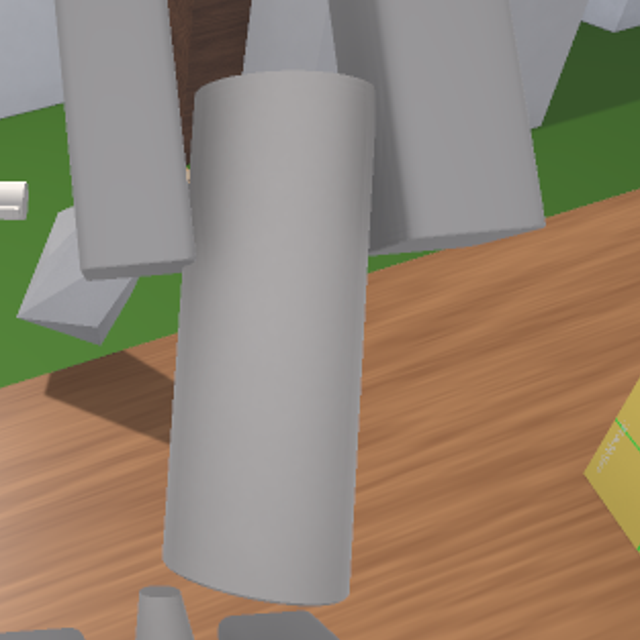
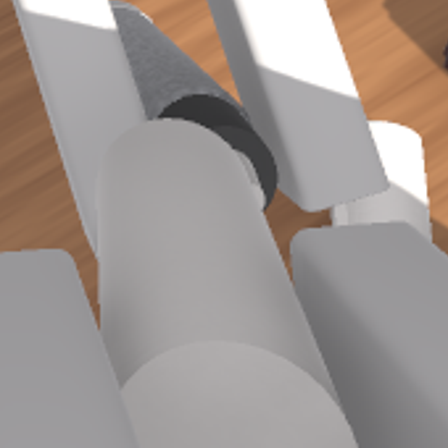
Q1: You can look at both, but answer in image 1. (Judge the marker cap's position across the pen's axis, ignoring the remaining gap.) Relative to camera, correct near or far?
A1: Far

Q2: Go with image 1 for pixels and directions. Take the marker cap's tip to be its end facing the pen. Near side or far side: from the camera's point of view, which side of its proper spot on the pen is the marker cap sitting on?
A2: Near side

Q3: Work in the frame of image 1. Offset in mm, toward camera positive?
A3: 1.8 mm

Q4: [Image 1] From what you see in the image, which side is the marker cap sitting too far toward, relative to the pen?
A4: The right

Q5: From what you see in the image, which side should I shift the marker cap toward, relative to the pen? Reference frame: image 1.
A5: The left

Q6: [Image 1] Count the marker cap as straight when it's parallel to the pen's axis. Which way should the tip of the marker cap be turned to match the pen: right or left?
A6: Right

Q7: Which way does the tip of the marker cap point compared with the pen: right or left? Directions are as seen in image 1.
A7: Left

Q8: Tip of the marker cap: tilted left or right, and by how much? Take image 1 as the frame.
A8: Left by 10°
